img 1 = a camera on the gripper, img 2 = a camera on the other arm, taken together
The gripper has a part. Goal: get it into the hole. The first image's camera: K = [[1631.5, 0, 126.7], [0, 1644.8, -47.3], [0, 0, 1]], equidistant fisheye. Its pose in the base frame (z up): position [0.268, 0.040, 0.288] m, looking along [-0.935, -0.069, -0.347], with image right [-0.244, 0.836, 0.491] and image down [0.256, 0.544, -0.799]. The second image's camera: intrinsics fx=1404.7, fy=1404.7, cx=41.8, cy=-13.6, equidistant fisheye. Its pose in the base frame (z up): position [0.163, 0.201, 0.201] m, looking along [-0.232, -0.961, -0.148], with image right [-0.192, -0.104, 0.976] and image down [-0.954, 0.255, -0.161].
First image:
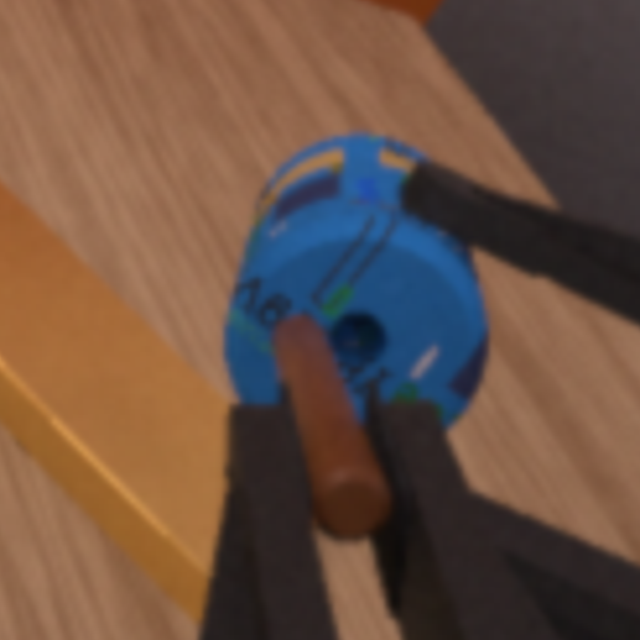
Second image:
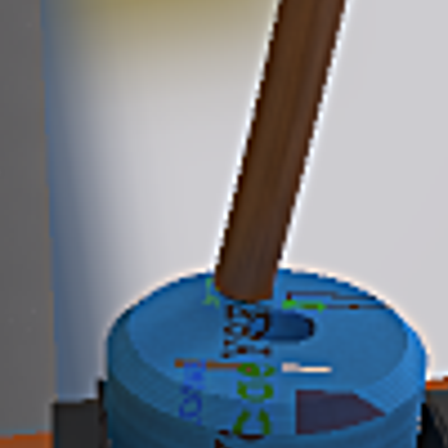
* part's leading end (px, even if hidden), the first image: (297, 340)
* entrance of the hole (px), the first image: (358, 339)
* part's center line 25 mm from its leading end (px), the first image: (312, 385)
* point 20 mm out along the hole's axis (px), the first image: (356, 398)
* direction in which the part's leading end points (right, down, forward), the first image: [0.04, 0.04, 1.00]
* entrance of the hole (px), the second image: (281, 326)
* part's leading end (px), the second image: (240, 293)
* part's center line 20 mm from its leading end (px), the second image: (284, 118)
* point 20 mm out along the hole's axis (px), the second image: (294, 141)
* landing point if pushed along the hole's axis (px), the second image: (240, 297)
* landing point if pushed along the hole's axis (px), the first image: (298, 338)
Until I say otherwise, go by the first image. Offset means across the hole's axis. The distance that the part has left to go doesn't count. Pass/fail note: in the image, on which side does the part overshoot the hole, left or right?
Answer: Left
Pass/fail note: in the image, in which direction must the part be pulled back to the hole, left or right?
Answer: Right
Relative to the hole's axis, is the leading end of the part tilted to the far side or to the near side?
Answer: far side
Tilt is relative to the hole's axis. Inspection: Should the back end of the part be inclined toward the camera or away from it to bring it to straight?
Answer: The back end should be inclined 8° away from the camera.
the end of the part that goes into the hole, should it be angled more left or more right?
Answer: right
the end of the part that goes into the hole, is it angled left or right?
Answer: left
